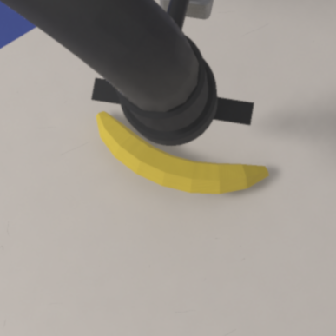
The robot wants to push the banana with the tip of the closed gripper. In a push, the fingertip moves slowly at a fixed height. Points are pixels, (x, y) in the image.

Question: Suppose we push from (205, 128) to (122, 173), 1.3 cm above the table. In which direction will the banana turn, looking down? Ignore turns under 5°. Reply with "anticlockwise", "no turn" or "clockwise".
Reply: anticlockwise
